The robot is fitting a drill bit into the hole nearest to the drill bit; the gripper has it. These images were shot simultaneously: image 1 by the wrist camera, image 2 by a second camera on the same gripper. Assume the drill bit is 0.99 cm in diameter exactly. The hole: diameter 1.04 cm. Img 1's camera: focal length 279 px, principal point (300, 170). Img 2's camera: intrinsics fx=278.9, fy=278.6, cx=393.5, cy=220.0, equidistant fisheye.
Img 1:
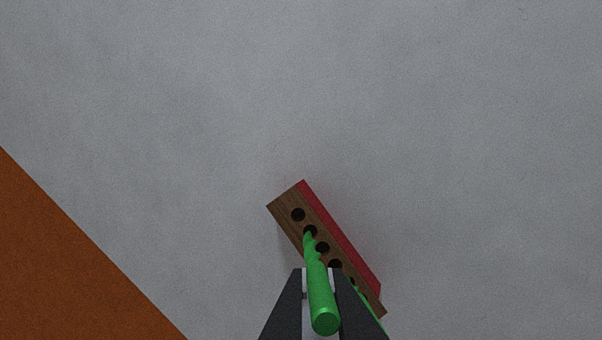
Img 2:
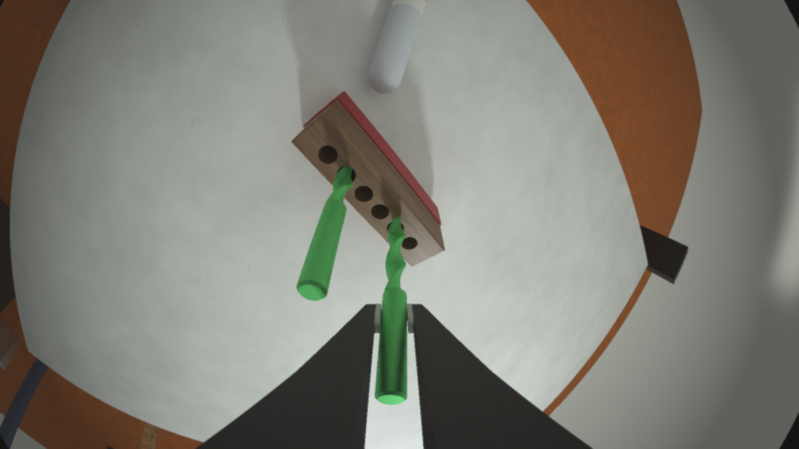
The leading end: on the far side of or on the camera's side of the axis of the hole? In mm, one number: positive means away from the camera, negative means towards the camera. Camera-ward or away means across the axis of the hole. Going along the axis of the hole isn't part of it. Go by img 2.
-3.9
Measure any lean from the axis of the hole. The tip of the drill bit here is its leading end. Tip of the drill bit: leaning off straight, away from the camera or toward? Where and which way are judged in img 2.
Away
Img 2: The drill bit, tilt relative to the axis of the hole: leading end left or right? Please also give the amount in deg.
Right, 1.3°
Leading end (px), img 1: (308, 237)
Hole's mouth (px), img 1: (310, 231)
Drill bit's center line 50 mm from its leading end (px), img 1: (314, 263)
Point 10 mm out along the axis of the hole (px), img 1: (310, 234)
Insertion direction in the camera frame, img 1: [0.00, 0.08, 1.00]
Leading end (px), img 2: (397, 223)
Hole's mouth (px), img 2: (395, 228)
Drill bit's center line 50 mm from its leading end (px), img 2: (395, 283)
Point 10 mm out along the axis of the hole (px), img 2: (395, 239)
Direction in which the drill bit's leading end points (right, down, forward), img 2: [0.03, -0.50, 0.87]
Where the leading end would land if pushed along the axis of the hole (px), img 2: (397, 223)
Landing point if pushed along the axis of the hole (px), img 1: (308, 237)
